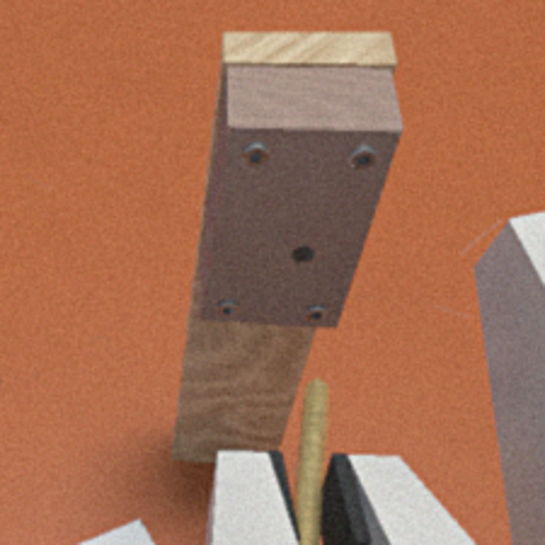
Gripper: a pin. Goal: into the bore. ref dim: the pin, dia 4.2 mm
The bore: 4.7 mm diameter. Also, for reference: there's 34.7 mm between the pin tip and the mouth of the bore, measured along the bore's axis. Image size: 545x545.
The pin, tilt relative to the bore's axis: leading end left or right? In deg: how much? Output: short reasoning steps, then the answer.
Leading end at (317, 380)
30 mm back along its center line: (306, 511)
If it were straight, that would be at (331, 532)
The difference has a component of 22.2 px left
At about 6.98 px/mm, that's 22.2 / 6.98 = 3.2 mm
Its tail end leans asin(3.2 / 30) = 6° that way, so its leading end points right
Answer: right, 6°
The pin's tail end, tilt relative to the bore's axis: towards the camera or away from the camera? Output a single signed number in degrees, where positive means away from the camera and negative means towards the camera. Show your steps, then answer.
Leading end at (317, 380)
30 mm back along its center line: (306, 511)
If it were straight, that would be at (331, 532)
The difference has a component of 17.7 px towards the camera
At about 3.34 px/mm, that's 17.7 / 3.34 = 5.3 mm
Its tail end leans asin(5.3 / 30) = 10° that way, so its leading end points away from the camera
Answer: -10
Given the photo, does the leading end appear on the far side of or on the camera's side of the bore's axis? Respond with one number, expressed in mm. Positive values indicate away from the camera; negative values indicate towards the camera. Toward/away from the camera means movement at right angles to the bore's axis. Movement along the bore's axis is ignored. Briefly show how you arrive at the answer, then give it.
Leading end at (317, 380), bore at (303, 254)
Gap along the axis ≈ 34.7 mm
Pushed straight in, it lands at (306, 246)
Its miss has a component of 8.3 px towards the camera
Scale that way ≈ 3.66 px/mm
Offset = 8.3 / 3.66 = 2.3 mm
Answer: -2.3
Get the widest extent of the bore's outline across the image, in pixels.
24 px
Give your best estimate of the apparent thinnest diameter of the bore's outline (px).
17 px
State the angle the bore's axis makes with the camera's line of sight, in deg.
43°
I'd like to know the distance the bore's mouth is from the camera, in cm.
18.3 cm
